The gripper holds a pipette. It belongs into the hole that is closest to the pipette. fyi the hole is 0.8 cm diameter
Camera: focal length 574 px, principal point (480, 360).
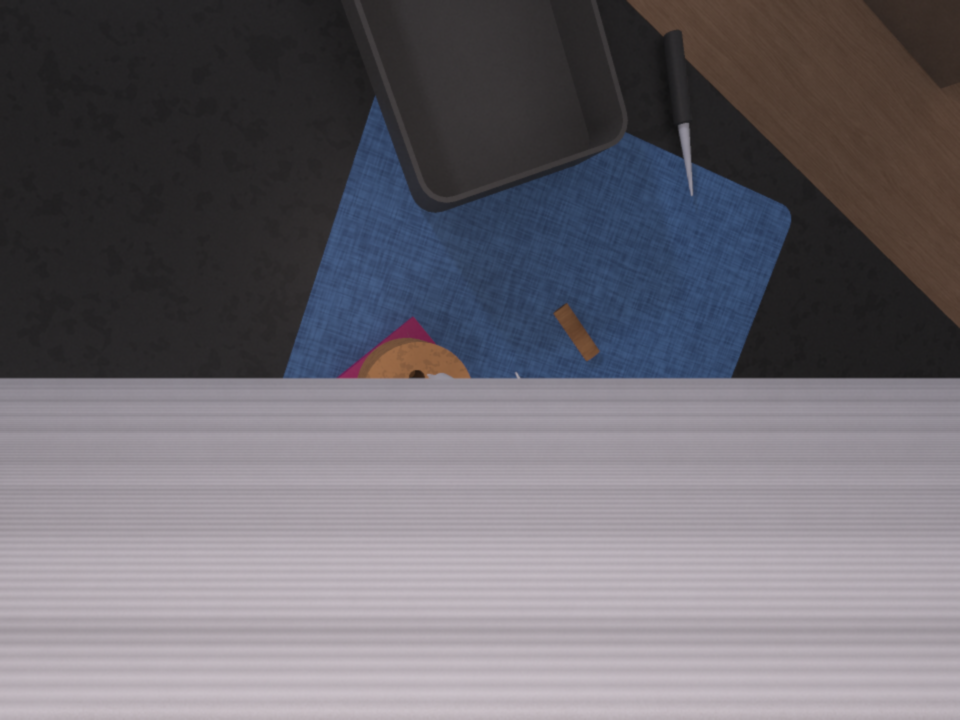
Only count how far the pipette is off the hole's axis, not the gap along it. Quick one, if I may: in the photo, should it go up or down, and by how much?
Down, 2 mm

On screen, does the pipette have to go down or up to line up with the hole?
Down

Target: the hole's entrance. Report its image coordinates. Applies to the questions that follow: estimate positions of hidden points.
(416, 377)

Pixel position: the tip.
(428, 374)

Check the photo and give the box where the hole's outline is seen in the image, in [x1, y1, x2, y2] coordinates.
[408, 369, 424, 385]

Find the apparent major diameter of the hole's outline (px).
16 px

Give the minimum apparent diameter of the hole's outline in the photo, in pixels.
16 px

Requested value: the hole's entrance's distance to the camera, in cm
28.4 cm

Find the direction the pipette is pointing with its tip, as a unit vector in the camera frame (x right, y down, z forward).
[-0.26, -0.08, 0.96]

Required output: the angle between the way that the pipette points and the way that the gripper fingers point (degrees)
15 deg

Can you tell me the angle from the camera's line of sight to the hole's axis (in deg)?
11 deg

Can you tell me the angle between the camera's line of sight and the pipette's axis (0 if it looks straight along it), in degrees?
12 deg

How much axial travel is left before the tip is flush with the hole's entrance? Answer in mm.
Can't tell exactly from nearly end-on: roughly 0 to 7 mm. A side view would settle it.

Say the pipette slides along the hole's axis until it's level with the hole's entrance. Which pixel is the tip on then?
(427, 374)
